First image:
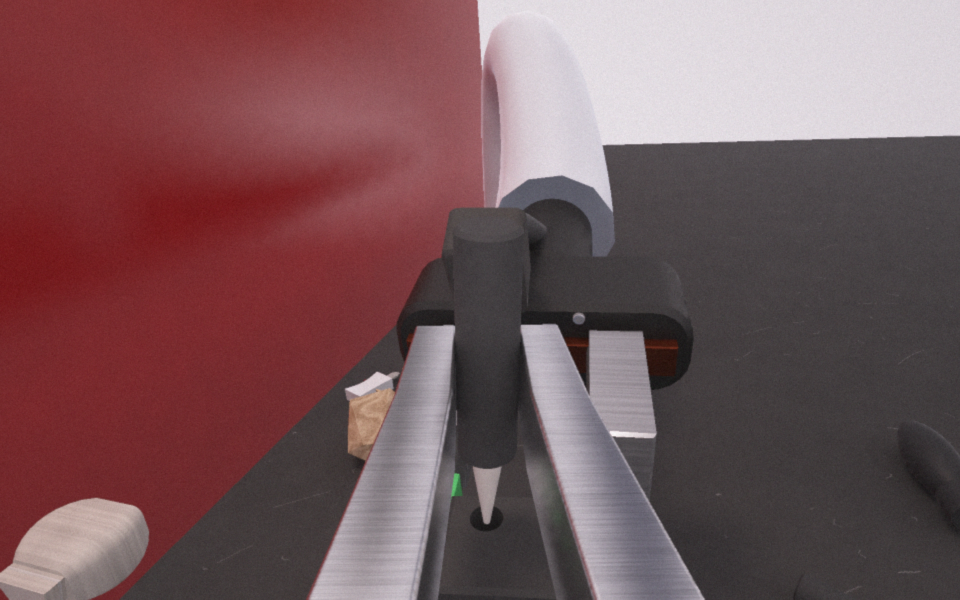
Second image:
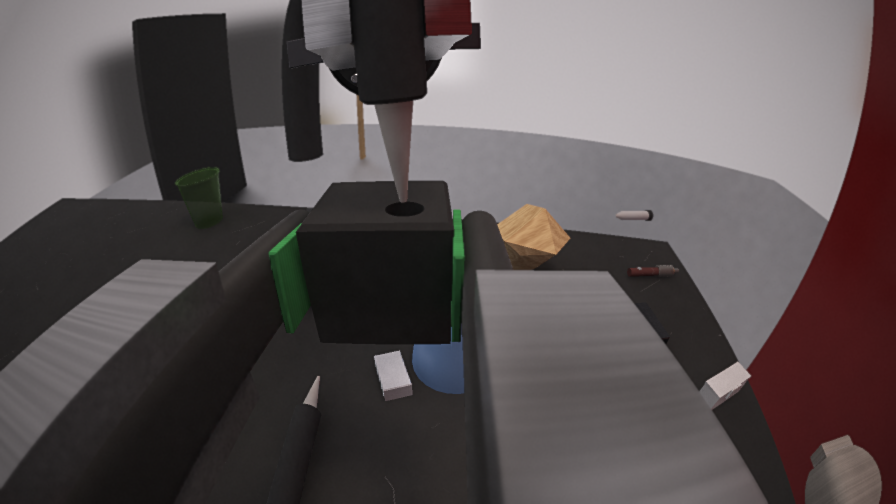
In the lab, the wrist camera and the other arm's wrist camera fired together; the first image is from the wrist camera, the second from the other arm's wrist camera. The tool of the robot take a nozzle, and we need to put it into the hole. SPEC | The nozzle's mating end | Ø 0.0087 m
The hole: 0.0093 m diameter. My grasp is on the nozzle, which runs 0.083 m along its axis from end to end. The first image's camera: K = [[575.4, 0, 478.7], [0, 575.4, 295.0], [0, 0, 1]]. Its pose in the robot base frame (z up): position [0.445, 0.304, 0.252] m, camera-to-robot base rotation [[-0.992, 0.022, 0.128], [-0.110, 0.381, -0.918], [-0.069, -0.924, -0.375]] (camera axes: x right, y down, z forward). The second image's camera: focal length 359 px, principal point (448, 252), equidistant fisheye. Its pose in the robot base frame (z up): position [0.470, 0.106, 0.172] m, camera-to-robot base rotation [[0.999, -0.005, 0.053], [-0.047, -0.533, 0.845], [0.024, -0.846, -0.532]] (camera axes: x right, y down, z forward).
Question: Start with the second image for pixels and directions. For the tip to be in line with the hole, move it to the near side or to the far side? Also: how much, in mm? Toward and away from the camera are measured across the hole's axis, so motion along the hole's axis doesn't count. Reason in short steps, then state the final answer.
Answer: The second image: tip at (403, 201), hole at (404, 208)
The first image: tip at (486, 521), hole at (486, 518)
Let g be the gap along the axis, d the offset away from the second image's camera, and s the offset to the right in the second image
s ≈ -0.2 mm
In the second image it looks 1.8 mm out along the axis: 0.93 g + 0.38 d = 1.8
In the first image it looks -0.8 mm out along the axis: 0.69 g - 0.72 d + 0.07 s = -0.8
Solving: g = 1.1 mm, d = 2.1 mm
So: near side, 2.1 mm
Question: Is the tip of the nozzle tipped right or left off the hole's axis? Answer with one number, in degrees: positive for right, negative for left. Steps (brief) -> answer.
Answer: Tip at (403, 201)
30 mm back along its center line: (391, 73)
If it were straight, that would be at (401, 72)
The difference has a component of 9.9 px left
At about 4.67 px/mm, that's 9.9 / 4.67 = 2.1 mm
Its back end leans asin(2.1 / 30) = 4° that way, so its tip points right
So: 4
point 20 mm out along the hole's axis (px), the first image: (481, 461)
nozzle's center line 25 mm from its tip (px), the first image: (487, 447)
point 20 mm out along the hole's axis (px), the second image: (402, 123)
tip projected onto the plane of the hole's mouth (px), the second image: (403, 205)
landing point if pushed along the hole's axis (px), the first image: (487, 524)
